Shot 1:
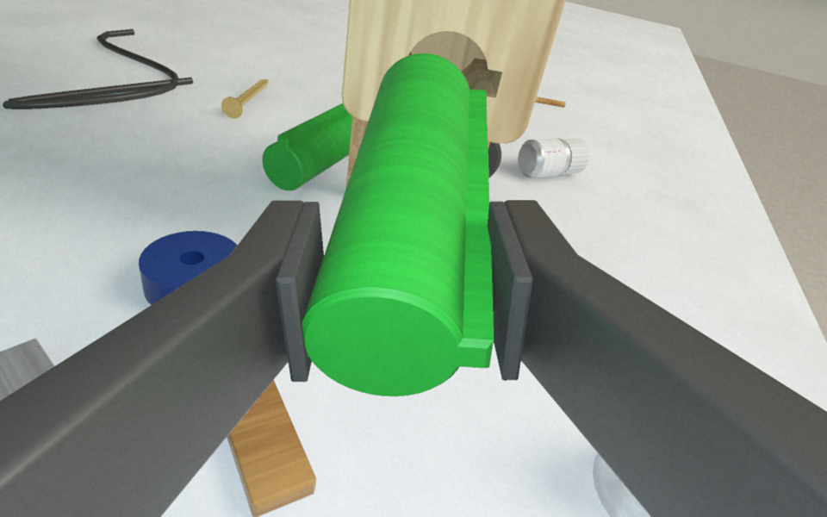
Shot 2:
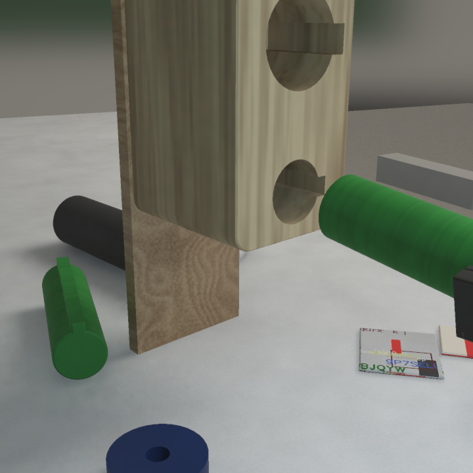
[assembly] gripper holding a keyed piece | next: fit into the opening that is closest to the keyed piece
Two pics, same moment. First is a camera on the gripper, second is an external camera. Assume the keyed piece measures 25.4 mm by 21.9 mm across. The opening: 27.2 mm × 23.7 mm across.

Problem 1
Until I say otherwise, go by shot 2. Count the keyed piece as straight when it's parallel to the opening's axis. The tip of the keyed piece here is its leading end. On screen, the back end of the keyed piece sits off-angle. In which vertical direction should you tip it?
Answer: Up
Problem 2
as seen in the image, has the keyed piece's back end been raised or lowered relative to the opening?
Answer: it's been lowered.
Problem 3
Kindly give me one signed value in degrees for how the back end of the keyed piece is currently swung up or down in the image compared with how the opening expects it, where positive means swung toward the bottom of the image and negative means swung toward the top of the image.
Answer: +6°
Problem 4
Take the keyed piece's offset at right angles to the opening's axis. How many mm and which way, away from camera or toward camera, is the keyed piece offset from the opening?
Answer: 6.0 mm toward the camera.
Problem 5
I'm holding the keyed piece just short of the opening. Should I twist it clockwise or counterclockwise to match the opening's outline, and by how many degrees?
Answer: Clockwise, 9 degrees.
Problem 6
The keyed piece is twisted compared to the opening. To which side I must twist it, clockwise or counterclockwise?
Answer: Clockwise
